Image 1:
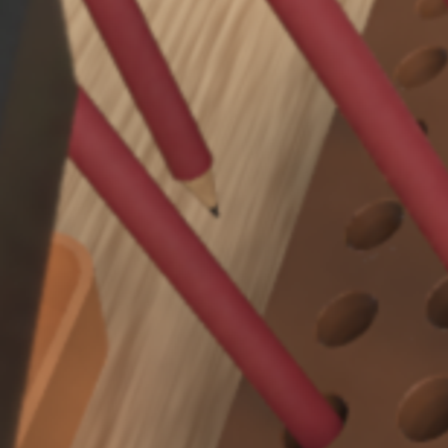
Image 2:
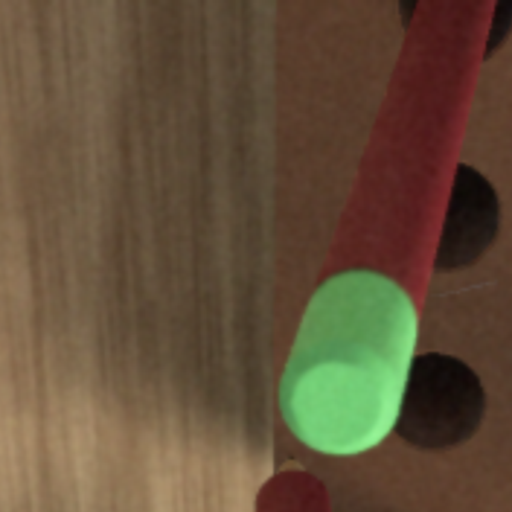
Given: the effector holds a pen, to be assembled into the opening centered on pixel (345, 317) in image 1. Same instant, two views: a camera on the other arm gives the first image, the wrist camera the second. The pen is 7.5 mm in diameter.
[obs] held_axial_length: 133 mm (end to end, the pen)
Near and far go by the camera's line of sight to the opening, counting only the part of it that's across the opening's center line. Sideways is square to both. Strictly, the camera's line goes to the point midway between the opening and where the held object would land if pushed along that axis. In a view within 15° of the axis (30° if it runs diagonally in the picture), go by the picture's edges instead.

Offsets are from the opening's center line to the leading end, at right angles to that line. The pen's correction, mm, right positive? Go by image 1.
6.9 mm
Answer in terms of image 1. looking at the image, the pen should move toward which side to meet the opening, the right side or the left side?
the right side
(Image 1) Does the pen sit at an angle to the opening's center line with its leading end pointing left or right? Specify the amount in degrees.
9 deg left
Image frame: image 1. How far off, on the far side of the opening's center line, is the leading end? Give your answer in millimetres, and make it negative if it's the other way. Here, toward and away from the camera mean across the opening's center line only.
11.5
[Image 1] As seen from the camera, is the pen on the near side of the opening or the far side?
far
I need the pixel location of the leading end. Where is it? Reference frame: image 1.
x=217, y=216
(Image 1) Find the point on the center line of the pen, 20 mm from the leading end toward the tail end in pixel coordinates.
x=172, y=126
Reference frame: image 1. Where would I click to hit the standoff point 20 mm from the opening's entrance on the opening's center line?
x=287, y=239
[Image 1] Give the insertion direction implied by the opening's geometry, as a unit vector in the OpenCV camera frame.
[0.46, 0.75, 0.48]
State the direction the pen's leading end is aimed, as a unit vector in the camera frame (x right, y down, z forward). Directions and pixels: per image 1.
[0.31, 0.81, 0.51]
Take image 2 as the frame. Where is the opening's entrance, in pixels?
x=432, y=402
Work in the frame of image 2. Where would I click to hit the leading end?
x=290, y=458
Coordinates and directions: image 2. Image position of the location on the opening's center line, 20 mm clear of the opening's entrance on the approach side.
x=415, y=482
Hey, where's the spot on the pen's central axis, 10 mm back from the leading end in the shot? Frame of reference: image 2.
x=292, y=499
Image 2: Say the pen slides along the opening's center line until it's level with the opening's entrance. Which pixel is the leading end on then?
x=322, y=362
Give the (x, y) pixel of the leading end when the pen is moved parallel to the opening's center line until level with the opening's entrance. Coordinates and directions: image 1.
x=288, y=310
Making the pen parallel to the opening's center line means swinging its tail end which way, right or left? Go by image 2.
left
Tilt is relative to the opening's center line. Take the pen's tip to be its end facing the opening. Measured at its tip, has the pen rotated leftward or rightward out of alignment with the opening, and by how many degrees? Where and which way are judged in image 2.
Leftward, 9°
